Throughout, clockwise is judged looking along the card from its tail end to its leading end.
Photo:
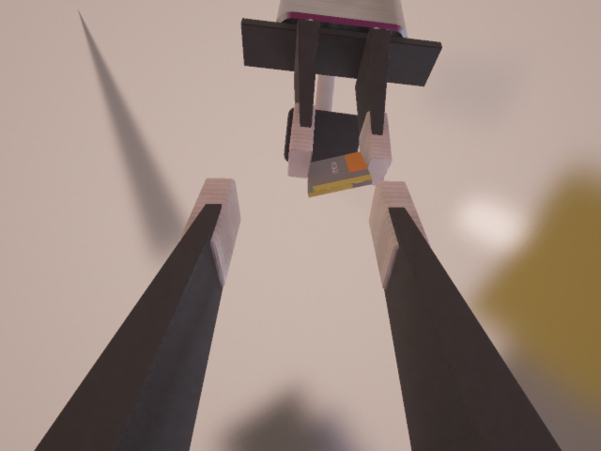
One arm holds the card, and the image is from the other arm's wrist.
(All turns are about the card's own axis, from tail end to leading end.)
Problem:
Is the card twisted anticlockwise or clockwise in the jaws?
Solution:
Clockwise
